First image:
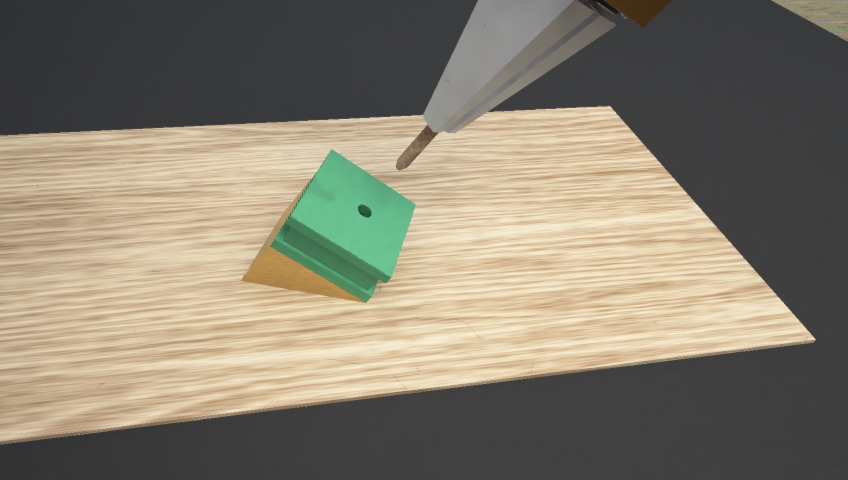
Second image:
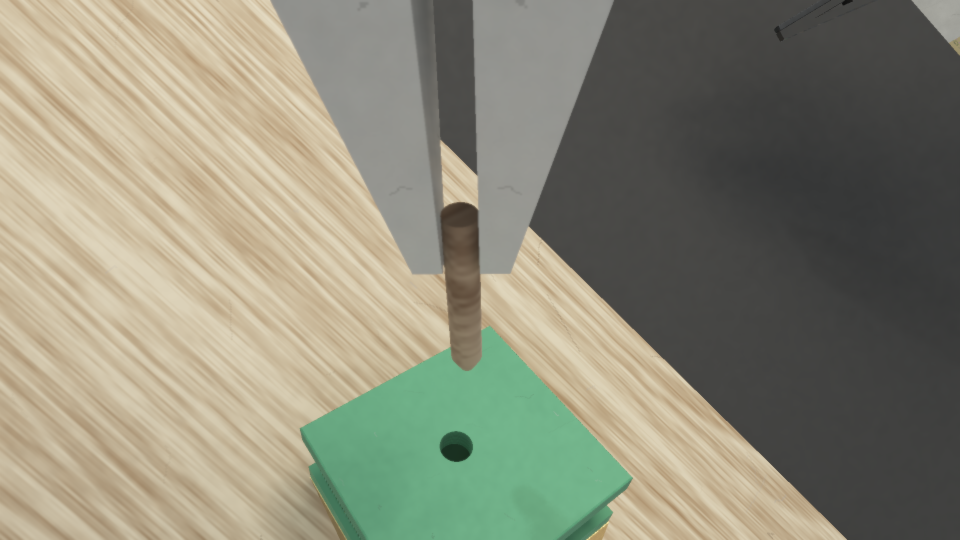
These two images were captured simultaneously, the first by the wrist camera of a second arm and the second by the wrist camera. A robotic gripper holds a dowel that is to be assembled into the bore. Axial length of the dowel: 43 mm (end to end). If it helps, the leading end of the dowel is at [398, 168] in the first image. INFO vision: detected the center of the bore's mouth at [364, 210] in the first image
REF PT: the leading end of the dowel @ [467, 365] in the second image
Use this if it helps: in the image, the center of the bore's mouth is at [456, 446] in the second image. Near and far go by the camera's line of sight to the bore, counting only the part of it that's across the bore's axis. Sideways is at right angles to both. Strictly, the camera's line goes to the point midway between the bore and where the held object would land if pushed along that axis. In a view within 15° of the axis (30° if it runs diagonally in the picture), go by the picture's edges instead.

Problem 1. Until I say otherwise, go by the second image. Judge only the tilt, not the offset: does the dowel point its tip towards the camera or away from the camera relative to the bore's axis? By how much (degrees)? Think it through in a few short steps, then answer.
If it were straight, the dowel would be seen about 36° from end-on
It's seen about 35° from end-on
Its rear end leans 36 - 35 = 1° towards the camera, so its tip points away from the camera
Answer: away, 1°

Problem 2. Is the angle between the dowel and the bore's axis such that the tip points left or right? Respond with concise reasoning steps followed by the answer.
Tip at [467, 365]
30 mm back along its center line: [462, 268]
If it were straight, that would be at [479, 267]
The difference has a component of 16.6 px left
At about 5.48 px/mm, that's 16.6 / 5.48 = 3.0 mm
Its rear end leans asin(3.0 / 30) = 6° that way, so its tip points right
Answer: right

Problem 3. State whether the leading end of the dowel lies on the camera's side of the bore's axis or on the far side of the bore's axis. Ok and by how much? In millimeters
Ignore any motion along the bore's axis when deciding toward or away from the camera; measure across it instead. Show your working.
The second image: tip at [467, 365], bore at [456, 446]
The first image: tip at [398, 168], bore at [364, 210]
Let g be the gap along the axis, d the offset away from the second image's camera, and s the offset to the right in the second image
s ≈ 0.2 mm
In the second image it looks 17.0 mm out along the axis: 0.48 g + 0.88 d = 17.0
In the first image it looks 27.7 mm out along the axis: 0.75 g - 0.35 d - 0.56 s = 27.7
Solving: g = 36.7 mm, d = -0.7 mm
Answer: camera's side, 0.7 mm

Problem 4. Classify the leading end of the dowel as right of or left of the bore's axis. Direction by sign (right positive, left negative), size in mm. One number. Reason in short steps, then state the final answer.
Tip at [467, 365], bore at [456, 446]
Gap along the axis ≈ 36.6 mm
Pushed straight in, it lands at [456, 448]
Its miss has a component of 0.6 px right
Scale that way ≈ 3.85 px/mm
Offset = 0.6 / 3.85 = 0.2 mm
Answer: 0.2

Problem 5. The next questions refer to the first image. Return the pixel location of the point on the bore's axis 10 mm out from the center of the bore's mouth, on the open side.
[373, 200]

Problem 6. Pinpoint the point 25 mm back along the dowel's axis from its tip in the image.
[428, 134]

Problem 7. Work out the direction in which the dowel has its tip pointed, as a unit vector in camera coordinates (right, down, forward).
[-0.60, 0.57, 0.56]

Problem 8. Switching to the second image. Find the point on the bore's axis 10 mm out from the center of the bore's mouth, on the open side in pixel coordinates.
[458, 426]

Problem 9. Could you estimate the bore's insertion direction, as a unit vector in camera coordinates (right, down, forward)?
[-0.08, 0.71, 0.70]

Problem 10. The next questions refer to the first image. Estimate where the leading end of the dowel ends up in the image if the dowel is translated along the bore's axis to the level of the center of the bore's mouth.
[364, 210]

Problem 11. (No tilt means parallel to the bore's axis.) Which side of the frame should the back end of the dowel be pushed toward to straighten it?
Left
